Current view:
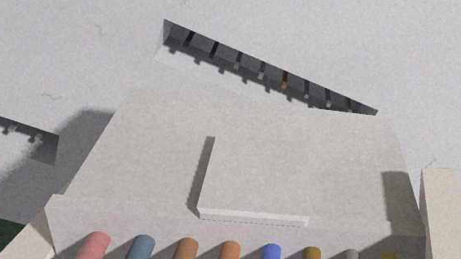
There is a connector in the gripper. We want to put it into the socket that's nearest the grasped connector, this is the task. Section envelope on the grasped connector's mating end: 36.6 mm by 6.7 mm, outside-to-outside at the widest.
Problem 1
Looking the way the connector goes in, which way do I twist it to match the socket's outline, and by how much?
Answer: Clockwise, 17°
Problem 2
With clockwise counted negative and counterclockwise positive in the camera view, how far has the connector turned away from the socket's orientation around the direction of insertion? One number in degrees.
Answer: +17°
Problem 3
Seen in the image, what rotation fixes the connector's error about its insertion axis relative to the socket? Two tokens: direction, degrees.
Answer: clockwise 17
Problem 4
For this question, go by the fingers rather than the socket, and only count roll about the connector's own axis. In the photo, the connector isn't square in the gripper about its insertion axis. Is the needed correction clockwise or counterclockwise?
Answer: Counterclockwise
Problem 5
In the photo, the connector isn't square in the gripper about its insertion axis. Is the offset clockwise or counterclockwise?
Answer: Clockwise
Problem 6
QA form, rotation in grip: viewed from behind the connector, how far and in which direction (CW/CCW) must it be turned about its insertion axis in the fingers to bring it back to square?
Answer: 13° CCW
